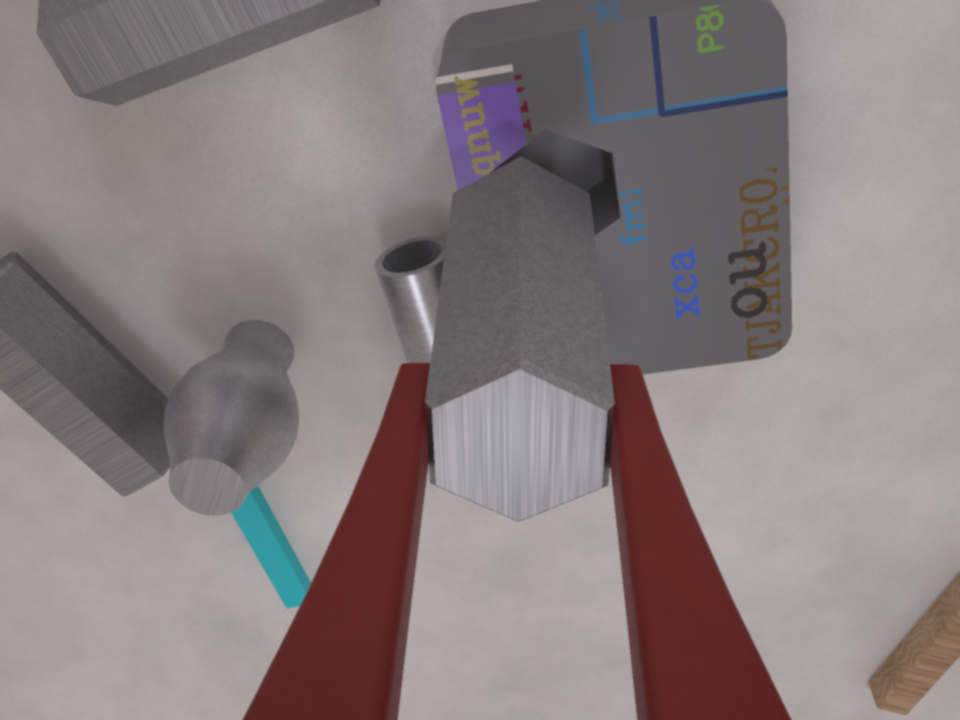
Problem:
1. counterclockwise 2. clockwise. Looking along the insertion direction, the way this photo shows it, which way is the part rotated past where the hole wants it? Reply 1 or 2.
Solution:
2

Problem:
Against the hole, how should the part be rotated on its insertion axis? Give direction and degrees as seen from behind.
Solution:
Anticlockwise 10°

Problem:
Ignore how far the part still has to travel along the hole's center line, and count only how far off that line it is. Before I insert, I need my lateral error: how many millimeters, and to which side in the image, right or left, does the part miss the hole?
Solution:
8.8 mm, left

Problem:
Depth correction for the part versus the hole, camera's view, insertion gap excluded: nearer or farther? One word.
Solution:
farther

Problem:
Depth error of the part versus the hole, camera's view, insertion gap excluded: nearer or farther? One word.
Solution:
nearer

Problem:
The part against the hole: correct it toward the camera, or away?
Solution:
away
